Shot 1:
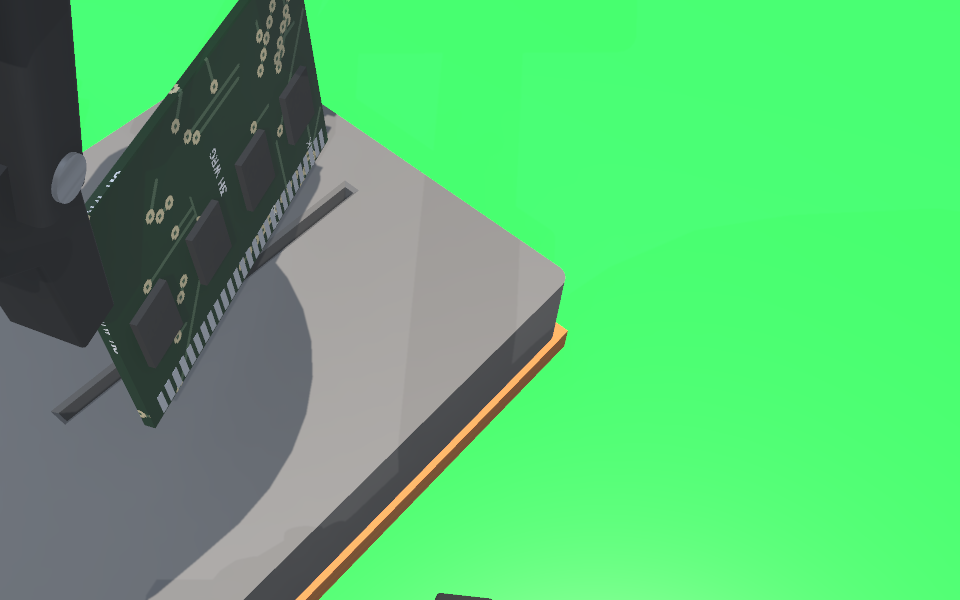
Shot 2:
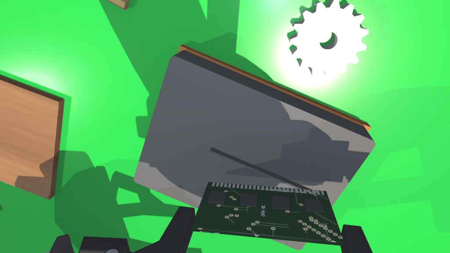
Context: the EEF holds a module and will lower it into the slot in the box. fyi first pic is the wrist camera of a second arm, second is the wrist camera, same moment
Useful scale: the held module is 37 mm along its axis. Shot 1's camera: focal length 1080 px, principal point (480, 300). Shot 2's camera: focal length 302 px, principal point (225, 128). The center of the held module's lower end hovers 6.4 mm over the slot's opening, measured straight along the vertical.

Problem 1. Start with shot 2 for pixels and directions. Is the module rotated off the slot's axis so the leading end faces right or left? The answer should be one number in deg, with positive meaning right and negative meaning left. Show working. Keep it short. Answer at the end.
Leading end at (265, 187)
30 mm back along its center line: (265, 225)
If it were straight, that would be at (263, 230)
The difference has a component of 1.4 px right
At about 2.55 px/mm, that's 1.4 / 2.55 = 0.5 mm
Its tail end leans asin(0.5 / 30) = 1° that way, so its leading end points left
Final answer: -1
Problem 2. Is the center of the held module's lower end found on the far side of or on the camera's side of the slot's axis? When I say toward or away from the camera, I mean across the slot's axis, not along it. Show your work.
Shot 2: leading end at (265, 187), slot at (263, 171)
Shot 1: leading end at (246, 268), slot at (217, 291)
Let g be the gap along the axis, d the offset away from shot 2's camera, and s the offset to the right in shot 2
s ≈ 1.4 mm
In shot 2 it looks 7.5 mm out along the axis: 0.53 g + 0.85 d - 0.01 s = 7.5
In shot 1 it looks 2.4 mm out along the axis: 0.6 g - 0.48 d + 0.65 s = 2.4
Solving: g = 6.4 mm, d = 4.9 mm
Final answer: Far side
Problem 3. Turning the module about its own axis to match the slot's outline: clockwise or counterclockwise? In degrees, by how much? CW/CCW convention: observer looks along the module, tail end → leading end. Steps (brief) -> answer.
Across its leading end, its midline runs from (210, 183) to (324, 192)
Matched to the slot, that would run from (213, 165) to (317, 209)
So it's rolled about 21° counterclockwise
Final answer: 21 degrees clockwise
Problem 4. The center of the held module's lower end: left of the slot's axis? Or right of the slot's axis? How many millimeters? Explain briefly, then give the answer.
Leading end at (265, 187), slot at (263, 171)
Gap along the axis ≈ 6.4 mm
Pushed straight in, it lands at (266, 180)
Its miss has a component of 2.8 px right
Scale that way ≈ 2.0 px/mm
Offset = 2.8 / 2.0 = 1.4 mm
Final answer: 1.4 mm right
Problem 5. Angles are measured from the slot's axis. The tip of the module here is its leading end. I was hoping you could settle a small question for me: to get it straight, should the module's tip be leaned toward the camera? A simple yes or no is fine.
Yes
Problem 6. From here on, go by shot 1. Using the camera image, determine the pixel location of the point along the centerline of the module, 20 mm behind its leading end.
(218, 172)
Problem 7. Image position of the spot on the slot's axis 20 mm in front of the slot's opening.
(197, 206)
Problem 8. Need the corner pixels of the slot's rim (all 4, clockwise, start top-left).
(60, 408), (342, 186), (351, 192), (69, 416)
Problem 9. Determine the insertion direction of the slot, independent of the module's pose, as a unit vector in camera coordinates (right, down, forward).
[-0.06, 0.58, 0.81]
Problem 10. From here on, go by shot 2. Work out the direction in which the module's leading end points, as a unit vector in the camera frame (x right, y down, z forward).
[0.13, -0.32, 0.94]
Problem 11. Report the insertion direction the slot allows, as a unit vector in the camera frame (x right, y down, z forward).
[0.15, -0.40, 0.90]
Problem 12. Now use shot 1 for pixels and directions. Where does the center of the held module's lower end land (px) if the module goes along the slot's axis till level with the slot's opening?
(250, 294)
